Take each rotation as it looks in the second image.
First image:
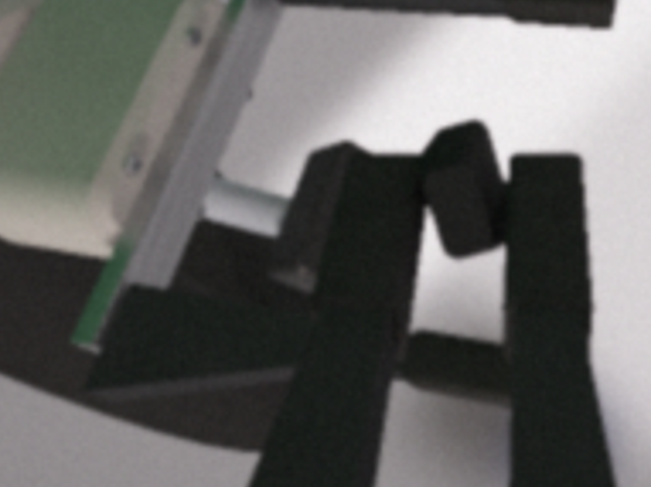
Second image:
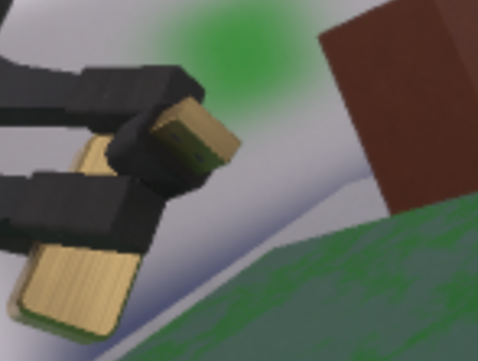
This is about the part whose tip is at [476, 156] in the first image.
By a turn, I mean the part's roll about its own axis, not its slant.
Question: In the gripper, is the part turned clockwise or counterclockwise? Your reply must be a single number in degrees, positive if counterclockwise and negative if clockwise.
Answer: -16
